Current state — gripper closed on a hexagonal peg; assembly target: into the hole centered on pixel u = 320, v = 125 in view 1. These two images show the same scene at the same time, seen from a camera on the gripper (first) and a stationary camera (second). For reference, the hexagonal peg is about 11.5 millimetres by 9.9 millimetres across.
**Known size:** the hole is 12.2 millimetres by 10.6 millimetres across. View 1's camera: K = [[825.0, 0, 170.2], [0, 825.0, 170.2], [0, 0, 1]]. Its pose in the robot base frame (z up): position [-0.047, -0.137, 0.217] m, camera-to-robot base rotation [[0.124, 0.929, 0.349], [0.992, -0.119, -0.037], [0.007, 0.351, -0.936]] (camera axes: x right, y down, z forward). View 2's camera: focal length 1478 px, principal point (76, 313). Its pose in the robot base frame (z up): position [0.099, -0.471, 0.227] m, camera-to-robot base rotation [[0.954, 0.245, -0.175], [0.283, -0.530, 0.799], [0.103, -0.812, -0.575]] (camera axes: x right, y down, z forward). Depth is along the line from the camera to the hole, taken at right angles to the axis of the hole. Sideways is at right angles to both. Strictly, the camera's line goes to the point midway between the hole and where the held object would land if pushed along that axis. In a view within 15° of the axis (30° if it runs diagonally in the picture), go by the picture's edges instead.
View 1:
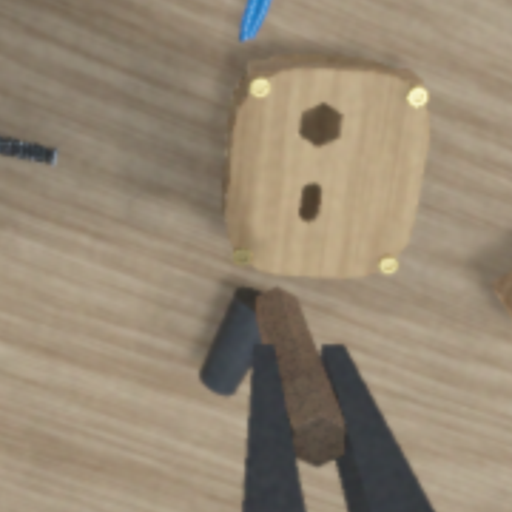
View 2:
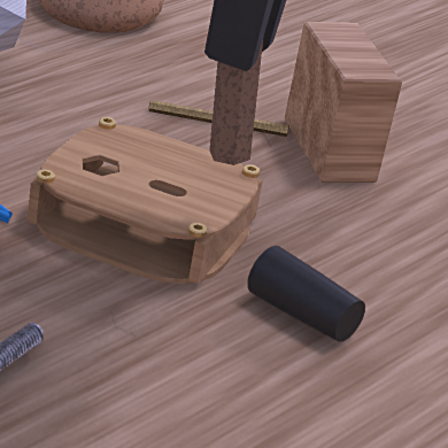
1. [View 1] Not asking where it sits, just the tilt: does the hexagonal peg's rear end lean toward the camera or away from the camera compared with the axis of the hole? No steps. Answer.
toward

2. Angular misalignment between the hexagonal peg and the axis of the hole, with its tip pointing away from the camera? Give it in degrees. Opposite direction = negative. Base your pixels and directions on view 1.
+4

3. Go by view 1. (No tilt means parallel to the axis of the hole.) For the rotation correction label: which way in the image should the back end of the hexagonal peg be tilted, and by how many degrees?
Left, 2°

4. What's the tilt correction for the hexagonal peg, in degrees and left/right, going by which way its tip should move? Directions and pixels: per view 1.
2° right

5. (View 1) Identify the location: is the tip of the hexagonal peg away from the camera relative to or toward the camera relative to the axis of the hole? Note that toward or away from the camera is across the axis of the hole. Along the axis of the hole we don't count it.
away

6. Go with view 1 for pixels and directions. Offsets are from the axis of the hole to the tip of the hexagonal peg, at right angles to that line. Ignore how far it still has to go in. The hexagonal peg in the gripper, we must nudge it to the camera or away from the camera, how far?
To the camera, 32.6 mm.

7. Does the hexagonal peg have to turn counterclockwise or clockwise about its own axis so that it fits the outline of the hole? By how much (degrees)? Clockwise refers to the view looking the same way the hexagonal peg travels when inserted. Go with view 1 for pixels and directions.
clockwise, 4°

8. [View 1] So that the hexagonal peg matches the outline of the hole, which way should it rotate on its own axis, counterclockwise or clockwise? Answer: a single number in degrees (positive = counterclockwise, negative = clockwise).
-4
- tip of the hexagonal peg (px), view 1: (276, 306)
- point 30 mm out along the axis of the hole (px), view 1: (344, 166)
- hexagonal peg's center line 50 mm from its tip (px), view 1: (312, 421)
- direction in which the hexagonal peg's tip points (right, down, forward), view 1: [-0.01, -0.27, 0.96]
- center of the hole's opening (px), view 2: (100, 165)
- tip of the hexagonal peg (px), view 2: (229, 156)
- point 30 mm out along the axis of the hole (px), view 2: (112, 71)
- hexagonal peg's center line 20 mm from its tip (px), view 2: (236, 87)
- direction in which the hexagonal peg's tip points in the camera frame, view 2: [-0.03, 0.84, 0.55]
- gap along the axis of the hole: 21.7 mm
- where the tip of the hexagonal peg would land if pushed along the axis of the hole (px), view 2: (216, 224)
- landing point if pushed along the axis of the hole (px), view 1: (265, 266)
